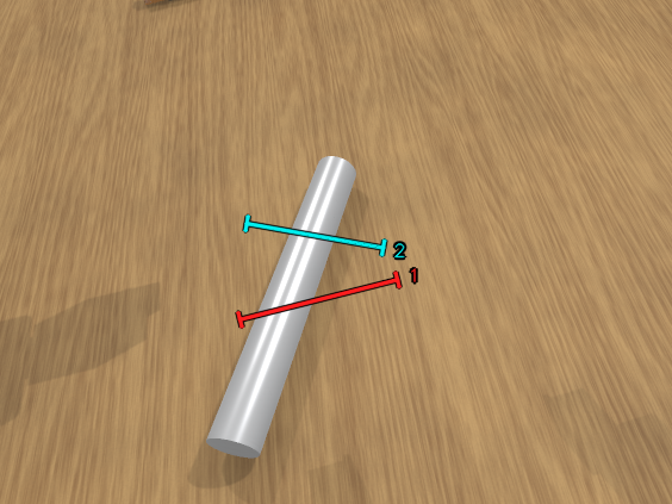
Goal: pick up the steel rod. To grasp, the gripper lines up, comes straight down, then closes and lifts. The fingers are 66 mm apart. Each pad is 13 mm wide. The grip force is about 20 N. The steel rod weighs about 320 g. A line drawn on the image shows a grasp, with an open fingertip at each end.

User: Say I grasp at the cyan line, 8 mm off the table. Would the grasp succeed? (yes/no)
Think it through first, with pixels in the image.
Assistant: Open fingertips: (246, 223) and (383, 247)
Way in: clear.
The fingers overlap it by 11 mm from their tips.
Width at the pads: 19 mm
Once gripped, the pads press on it head-on.
Weight: about 320 g
Center of mass: (293, 286), 29 mm horizontally from the middle of where it's gripped
The pads can hold that.
Answer: yes
